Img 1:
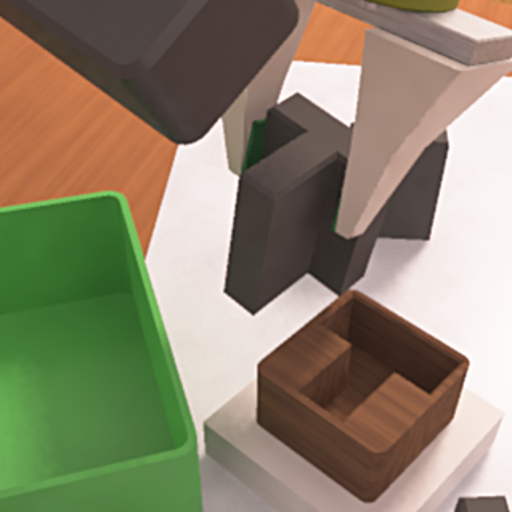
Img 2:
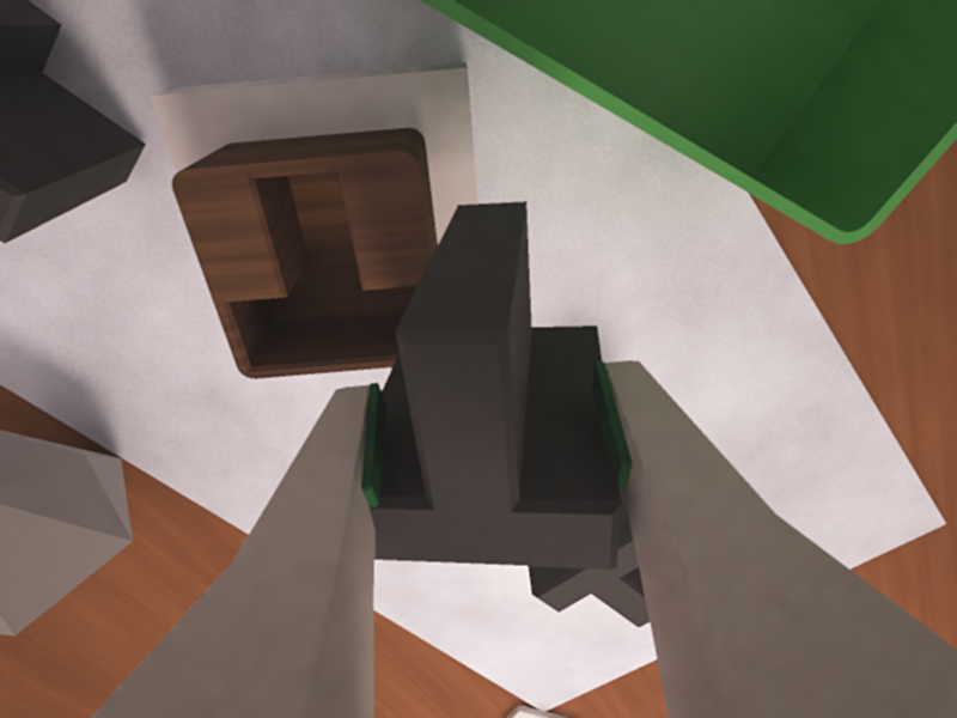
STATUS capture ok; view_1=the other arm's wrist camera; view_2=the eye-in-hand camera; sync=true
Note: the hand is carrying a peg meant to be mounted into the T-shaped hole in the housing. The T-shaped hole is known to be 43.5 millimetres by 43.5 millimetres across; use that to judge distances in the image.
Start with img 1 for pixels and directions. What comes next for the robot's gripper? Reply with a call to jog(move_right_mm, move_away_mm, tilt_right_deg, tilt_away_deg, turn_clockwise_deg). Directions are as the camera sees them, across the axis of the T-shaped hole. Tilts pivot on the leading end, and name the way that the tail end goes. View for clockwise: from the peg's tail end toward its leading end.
jog(29.4, -25.1, -7, 5, 1)
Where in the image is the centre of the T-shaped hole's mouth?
[364, 364]
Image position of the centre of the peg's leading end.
[279, 274]
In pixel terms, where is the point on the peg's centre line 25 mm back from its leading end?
[291, 219]
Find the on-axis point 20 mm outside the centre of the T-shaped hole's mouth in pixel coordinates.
[371, 319]
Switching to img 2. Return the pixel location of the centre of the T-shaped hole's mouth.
[319, 277]
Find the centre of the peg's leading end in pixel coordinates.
[499, 297]
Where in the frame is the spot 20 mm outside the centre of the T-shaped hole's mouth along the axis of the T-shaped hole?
[298, 319]
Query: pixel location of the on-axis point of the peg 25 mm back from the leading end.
[487, 362]
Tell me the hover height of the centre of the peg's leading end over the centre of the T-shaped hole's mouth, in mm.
11
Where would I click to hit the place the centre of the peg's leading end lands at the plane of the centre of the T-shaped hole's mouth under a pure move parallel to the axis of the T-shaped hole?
[496, 275]
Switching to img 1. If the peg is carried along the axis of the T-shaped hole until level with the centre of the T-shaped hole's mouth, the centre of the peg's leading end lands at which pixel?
[278, 299]
